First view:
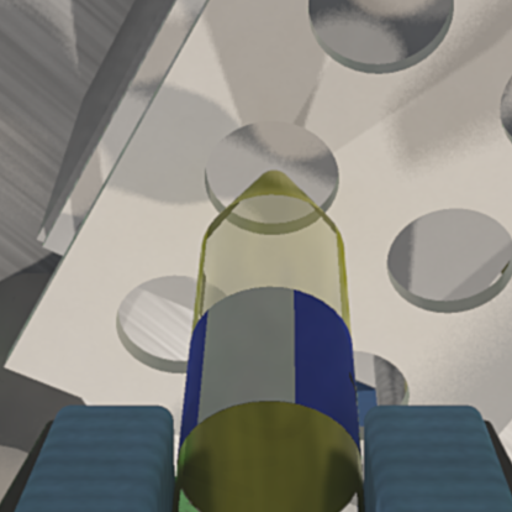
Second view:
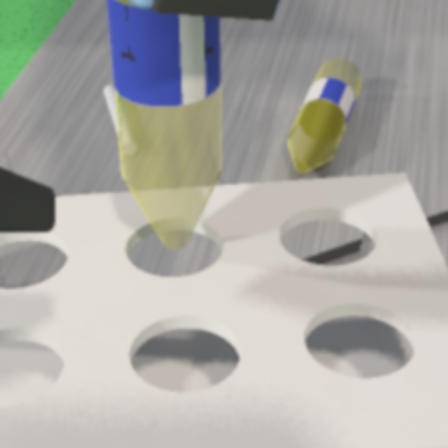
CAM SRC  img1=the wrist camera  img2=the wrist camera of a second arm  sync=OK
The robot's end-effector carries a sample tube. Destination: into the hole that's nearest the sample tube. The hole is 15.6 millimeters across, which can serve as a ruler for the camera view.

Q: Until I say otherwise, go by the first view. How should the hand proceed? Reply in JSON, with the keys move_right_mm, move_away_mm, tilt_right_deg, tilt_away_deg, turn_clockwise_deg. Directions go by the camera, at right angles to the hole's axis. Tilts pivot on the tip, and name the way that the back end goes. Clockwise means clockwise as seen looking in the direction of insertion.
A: {"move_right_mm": -0.2, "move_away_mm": 0.1, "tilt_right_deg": 0, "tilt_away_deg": 0, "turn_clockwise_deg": 0}
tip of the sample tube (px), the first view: (273, 183)
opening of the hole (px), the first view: (271, 179)
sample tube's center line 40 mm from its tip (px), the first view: (269, 447)
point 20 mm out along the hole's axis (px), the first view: (269, 289)
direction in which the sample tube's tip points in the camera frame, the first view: [0.00, -0.46, 0.89]
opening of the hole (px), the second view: (174, 246)
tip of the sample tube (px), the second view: (175, 242)
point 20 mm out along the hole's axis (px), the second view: (168, 137)
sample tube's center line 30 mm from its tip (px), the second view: (166, 70)
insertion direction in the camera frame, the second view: [0.03, 0.81, 0.59]
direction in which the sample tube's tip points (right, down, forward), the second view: [0.03, 0.81, 0.59]
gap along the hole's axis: 1.0 mm
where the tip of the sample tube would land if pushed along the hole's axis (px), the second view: (175, 247)
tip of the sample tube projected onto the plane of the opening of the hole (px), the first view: (274, 179)
